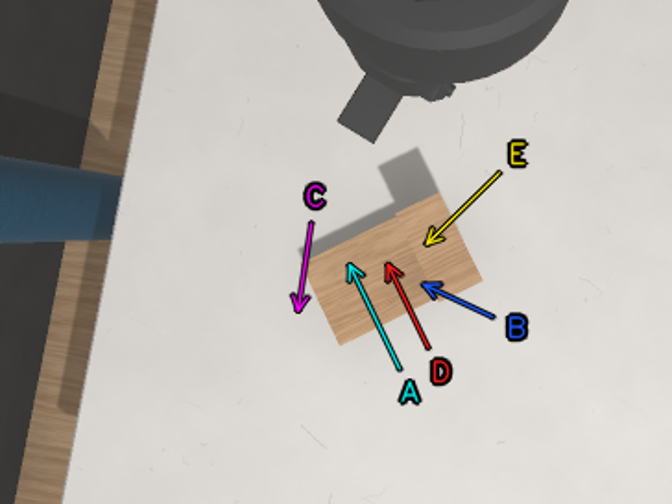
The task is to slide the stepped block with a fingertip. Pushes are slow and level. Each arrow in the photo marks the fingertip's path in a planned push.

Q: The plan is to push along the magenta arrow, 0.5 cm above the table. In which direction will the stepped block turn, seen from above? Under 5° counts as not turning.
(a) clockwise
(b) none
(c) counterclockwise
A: c
